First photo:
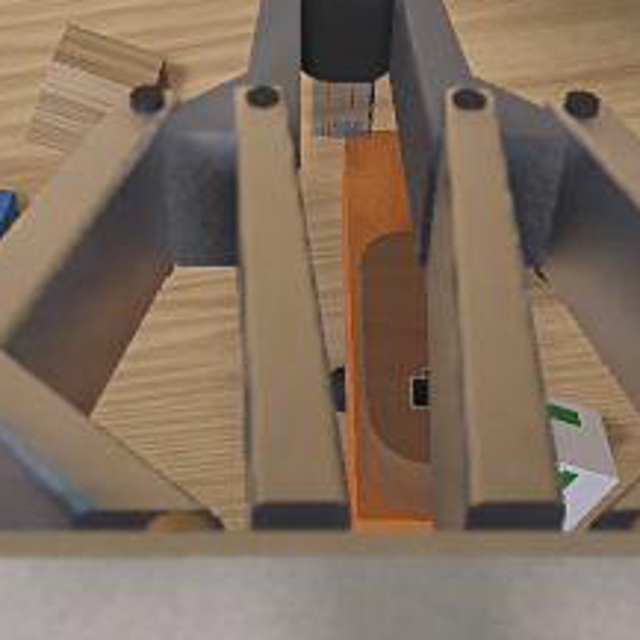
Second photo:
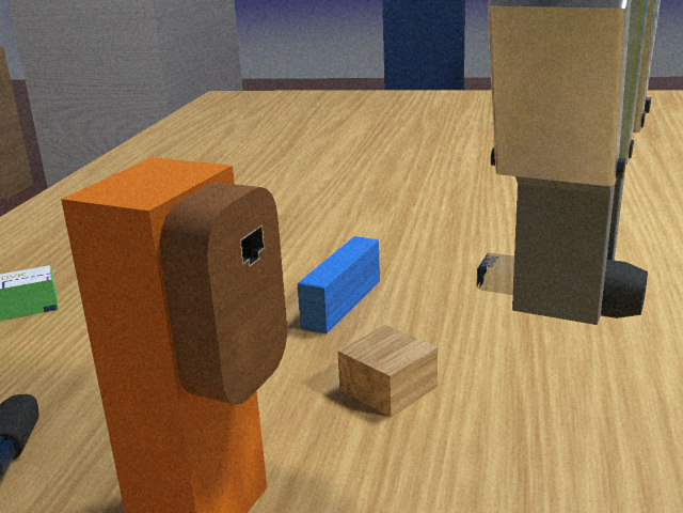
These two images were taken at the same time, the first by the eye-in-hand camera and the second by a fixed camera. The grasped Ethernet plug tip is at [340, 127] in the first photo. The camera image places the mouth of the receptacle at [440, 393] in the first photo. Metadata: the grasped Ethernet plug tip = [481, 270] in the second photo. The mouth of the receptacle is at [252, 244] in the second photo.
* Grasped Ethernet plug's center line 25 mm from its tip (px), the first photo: [346, 17]
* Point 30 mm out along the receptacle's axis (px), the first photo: [453, 295]
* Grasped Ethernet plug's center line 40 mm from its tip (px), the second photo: [621, 289]
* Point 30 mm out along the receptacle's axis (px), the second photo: [342, 257]
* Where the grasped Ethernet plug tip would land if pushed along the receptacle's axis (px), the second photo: [292, 243]
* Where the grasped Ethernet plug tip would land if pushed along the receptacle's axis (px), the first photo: [329, 353]
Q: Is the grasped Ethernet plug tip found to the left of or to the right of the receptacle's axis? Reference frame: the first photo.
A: Left
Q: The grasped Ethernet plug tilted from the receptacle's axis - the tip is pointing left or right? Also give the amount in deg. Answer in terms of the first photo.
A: 0°
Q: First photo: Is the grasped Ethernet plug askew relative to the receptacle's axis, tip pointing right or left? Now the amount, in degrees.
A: 0°
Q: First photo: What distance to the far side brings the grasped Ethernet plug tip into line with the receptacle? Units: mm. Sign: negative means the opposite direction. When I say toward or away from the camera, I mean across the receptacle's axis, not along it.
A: -6
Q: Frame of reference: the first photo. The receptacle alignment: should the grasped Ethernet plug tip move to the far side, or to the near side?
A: Near side
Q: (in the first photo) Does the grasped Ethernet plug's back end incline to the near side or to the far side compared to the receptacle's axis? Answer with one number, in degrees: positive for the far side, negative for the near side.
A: 0
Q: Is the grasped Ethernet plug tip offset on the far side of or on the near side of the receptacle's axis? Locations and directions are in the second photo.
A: Far side
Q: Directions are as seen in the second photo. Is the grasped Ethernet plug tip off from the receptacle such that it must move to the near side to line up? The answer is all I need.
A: Yes
